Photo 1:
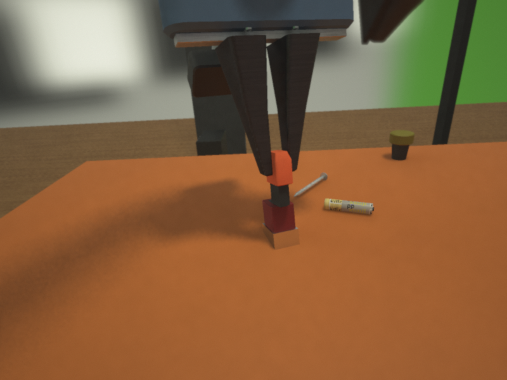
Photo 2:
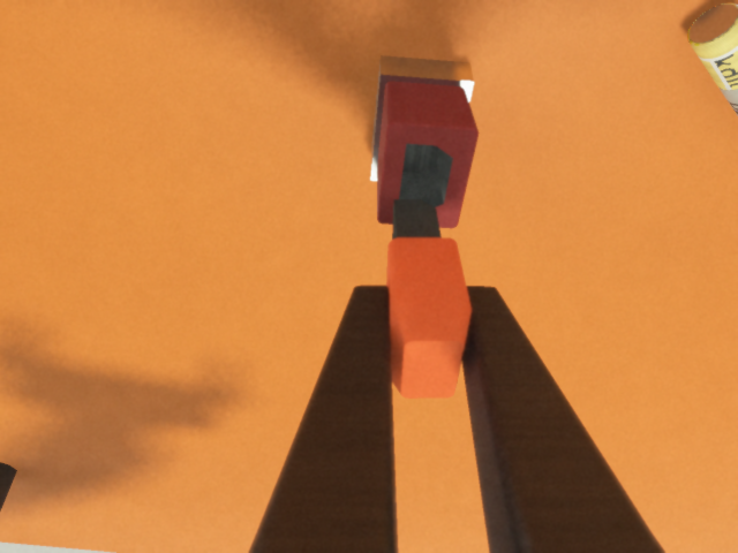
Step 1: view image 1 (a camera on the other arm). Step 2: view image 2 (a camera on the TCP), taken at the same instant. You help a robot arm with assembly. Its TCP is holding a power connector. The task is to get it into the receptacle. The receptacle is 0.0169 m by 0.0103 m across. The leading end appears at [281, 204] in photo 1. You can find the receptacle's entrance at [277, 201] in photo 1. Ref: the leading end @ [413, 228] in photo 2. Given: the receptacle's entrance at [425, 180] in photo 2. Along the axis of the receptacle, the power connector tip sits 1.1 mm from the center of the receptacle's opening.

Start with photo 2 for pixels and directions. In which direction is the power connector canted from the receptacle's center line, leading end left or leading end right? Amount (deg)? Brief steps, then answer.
Leading end at [413, 228]
30 mm back along its center line: [424, 322]
If it were straight, that would be at [422, 322]
The difference has a component of 2.6 px right
At about 5.28 px/mm, that's 2.6 / 5.28 = 0.5 mm
Its rear end leans asin(0.5 / 30) = 1° that way, so its leading end points left
So: 1 deg left

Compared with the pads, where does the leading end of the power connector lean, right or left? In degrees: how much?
1 deg left

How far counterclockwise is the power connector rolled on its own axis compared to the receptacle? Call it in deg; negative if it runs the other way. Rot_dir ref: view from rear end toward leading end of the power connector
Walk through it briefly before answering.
Across its leading end, its midline runs from [392, 228] to [433, 228]
Matched to the receptacle, that would run from [392, 226] to [433, 229]
So it's rolled about 4° counterclockwise
So: 4

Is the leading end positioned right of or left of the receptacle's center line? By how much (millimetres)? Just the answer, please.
3.8 mm left

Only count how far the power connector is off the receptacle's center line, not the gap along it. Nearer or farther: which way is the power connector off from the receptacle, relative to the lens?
Farther

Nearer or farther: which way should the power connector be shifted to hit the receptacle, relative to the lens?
Nearer
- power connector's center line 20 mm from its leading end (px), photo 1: [279, 179]
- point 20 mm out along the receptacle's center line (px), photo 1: [274, 178]
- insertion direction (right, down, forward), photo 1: [0.11, 0.96, 0.24]
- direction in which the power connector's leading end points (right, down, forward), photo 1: [0.10, 0.97, 0.23]
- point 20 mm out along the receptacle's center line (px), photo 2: [432, 235]
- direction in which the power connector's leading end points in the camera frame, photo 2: [-0.01, -0.67, 0.75]
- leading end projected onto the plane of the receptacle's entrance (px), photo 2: [412, 225]
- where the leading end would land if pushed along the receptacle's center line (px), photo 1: [281, 205]

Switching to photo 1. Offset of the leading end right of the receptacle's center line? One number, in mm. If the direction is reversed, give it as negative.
3.1
